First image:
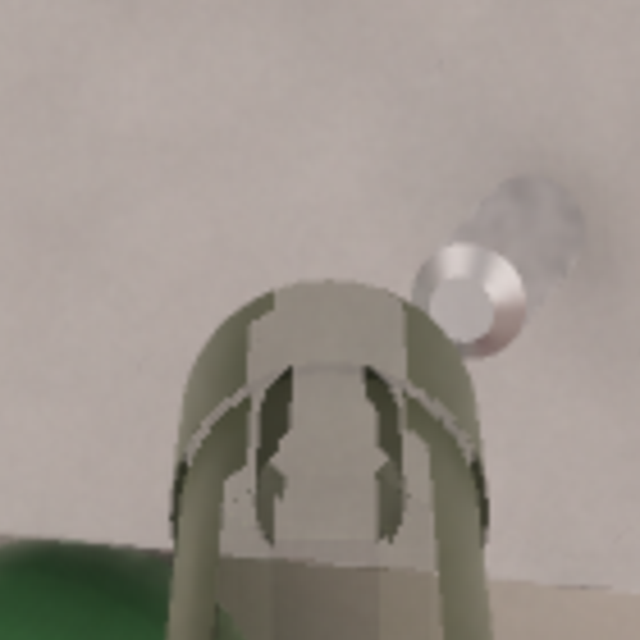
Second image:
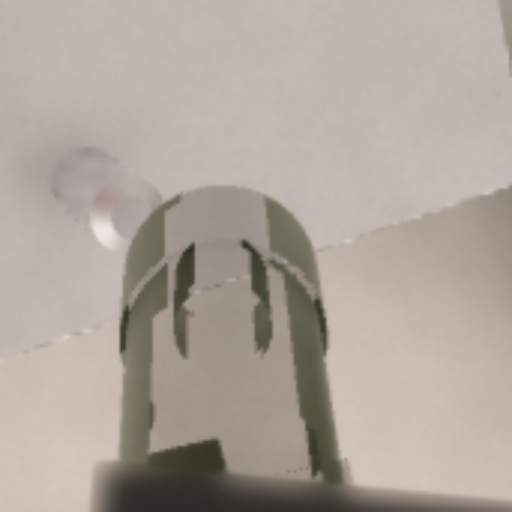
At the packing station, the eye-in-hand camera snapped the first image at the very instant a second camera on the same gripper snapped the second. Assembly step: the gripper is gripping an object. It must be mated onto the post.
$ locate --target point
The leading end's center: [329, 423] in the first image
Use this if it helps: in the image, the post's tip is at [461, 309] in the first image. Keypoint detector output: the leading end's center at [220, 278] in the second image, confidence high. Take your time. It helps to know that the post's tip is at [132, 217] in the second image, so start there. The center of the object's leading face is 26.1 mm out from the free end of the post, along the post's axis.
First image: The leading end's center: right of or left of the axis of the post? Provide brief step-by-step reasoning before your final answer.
Leading end at [329, 423], post at [461, 309]
Gap along the axis ≈ 26.1 mm
Pushed straight on, it lands at [443, 295]
Its miss has a component of 18.7 px left
Scale that way ≈ 14.58 px/mm
Offset = 18.7 / 14.58 = 1.3 mm
Answer: Left
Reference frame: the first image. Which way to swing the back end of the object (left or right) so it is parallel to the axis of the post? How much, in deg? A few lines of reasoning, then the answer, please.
Leading end at [329, 423]
30 mm back along its center line: [329, 603]
If it were straight, that would be at [165, 606]
The difference has a component of 157.9 px right
At about 18.05 px/mm, that's 157.9 / 18.05 = 8.7 mm
Its back end leans asin(8.7 / 30) = 17° that way, so its leading end points left
Answer: Left, 17°
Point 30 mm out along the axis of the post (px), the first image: [331, 459]
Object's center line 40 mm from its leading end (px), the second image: [228, 445]
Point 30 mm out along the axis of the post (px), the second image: [218, 283]
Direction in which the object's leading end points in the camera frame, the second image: [0.00, -0.44, 0.90]
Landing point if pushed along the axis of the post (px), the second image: [145, 221]
